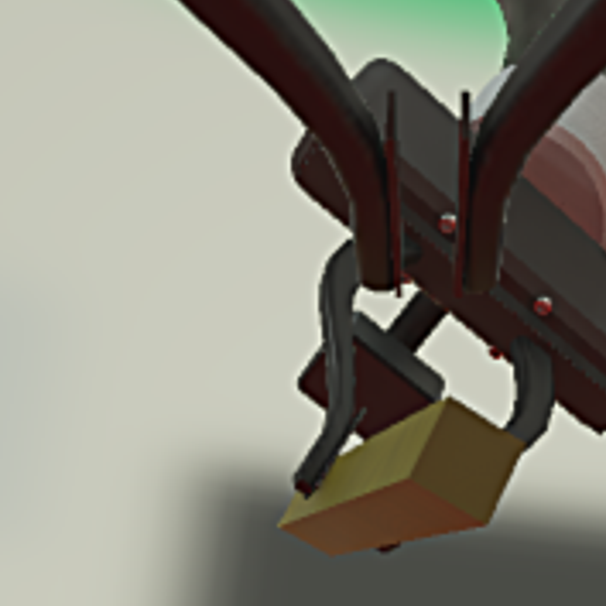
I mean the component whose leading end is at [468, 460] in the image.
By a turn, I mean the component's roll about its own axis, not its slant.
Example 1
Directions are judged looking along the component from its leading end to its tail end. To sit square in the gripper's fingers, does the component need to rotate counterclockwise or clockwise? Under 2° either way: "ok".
Clockwise

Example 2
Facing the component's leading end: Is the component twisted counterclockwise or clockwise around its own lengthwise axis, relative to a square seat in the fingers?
Counterclockwise

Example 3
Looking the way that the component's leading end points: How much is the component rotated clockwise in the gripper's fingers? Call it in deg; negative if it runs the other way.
7

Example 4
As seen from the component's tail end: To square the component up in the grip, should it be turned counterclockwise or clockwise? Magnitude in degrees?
Counterclockwise, 7°
